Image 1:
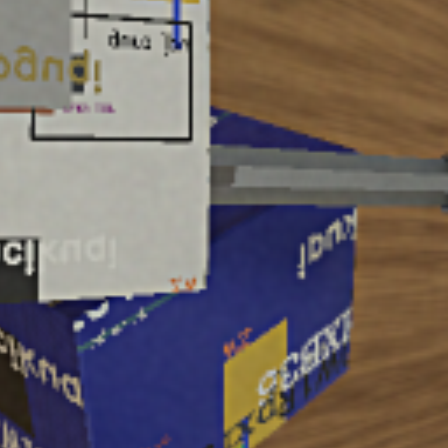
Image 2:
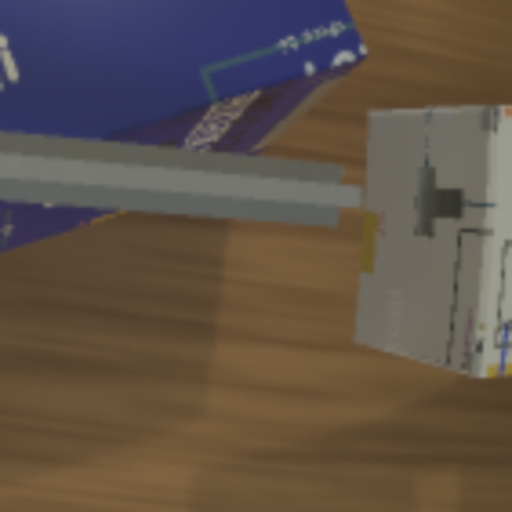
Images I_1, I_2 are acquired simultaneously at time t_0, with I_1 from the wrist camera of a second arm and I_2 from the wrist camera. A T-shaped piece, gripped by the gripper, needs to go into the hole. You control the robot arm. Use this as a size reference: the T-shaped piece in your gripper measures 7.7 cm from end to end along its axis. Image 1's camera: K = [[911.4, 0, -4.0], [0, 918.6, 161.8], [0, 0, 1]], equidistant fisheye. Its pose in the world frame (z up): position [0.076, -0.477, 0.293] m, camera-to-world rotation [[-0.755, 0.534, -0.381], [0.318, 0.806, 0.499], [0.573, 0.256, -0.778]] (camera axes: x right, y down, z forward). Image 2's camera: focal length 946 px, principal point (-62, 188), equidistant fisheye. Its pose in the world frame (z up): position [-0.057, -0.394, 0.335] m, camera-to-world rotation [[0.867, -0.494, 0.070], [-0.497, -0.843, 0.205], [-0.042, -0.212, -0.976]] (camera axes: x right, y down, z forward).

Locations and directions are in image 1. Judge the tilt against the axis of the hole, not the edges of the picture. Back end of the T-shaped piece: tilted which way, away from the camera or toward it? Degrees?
Away from the camera, 7°
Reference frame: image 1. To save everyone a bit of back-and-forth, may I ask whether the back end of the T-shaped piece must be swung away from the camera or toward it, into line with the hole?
Toward
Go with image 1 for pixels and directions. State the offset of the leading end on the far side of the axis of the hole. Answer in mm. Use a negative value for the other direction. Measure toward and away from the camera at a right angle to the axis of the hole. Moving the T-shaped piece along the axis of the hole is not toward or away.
7
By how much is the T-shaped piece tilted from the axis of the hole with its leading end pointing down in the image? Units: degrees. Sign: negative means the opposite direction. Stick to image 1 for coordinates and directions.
-2
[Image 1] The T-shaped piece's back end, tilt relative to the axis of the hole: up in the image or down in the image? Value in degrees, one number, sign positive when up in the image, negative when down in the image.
-2
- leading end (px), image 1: (215, 175)
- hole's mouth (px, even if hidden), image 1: (169, 176)
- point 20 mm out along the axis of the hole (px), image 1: (285, 175)
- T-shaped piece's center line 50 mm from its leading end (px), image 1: (416, 181)
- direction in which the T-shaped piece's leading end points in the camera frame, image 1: [-0.89, -0.03, -0.45]
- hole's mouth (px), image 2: (439, 202)
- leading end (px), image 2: (346, 196)
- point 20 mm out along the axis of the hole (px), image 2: (332, 197)
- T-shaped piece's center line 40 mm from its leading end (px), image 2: (81, 172)
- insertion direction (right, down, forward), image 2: [0.97, 0.04, 0.23]
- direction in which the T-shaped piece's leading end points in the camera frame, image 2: [0.99, 0.08, 0.11]
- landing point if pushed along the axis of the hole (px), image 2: (408, 199)
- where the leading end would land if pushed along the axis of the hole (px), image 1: (144, 175)
